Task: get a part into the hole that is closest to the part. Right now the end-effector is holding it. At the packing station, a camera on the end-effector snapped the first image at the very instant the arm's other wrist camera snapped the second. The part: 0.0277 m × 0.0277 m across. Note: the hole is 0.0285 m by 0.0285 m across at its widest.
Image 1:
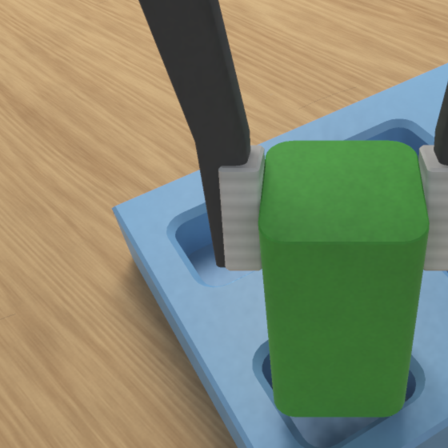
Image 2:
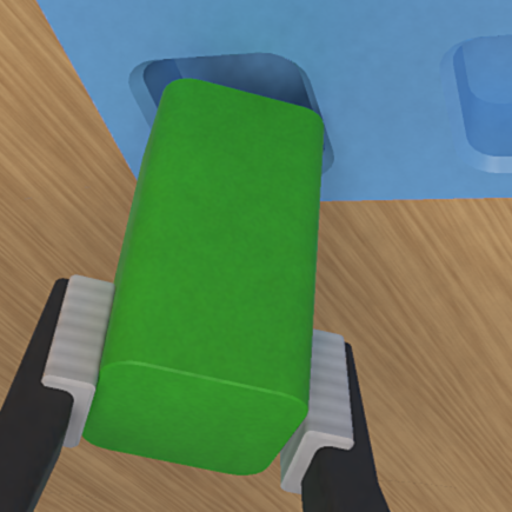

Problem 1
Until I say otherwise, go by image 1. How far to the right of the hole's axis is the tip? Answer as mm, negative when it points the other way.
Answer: +0.6

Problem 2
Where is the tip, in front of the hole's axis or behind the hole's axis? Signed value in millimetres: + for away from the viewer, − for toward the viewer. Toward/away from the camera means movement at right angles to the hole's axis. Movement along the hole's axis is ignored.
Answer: -0.8

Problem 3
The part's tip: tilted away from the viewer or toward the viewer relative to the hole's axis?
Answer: Toward

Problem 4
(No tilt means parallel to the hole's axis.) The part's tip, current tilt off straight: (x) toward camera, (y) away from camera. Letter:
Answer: x

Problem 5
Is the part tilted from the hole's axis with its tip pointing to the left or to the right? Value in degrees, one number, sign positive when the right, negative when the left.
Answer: -5

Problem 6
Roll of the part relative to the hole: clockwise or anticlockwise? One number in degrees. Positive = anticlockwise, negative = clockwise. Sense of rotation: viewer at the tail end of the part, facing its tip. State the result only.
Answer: -31

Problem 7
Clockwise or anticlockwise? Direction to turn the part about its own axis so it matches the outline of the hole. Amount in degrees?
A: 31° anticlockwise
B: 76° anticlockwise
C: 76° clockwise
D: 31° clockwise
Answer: A
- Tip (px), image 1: (338, 362)
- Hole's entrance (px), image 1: (336, 369)
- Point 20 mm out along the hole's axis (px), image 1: (330, 315)
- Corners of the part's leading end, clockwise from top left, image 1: (279, 313), (396, 313), (407, 417), (272, 417)
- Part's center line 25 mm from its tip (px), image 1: (340, 285)
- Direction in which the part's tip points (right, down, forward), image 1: [0.00, 0.75, 0.66]
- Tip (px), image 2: (230, 143)
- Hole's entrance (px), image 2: (232, 121)
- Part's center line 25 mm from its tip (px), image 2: (212, 266)
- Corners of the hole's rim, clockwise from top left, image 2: (130, 69), (290, 59), (329, 170), (183, 175)
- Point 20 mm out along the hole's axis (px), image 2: (208, 214)
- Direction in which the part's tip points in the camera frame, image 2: [0.08, -0.70, 0.71]
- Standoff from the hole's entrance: 4.2 mm
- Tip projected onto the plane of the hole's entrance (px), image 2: (235, 125)
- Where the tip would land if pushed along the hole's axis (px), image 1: (339, 372)

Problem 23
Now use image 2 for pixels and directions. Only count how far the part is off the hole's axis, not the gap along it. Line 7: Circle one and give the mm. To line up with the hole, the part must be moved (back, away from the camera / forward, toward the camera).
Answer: Forward, toward the camera, 0.8 mm

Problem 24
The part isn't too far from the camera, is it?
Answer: Yes, it is.

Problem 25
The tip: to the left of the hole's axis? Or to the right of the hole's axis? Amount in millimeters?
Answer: 0.6 mm right

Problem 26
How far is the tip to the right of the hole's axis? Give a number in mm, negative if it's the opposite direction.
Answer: +0.6
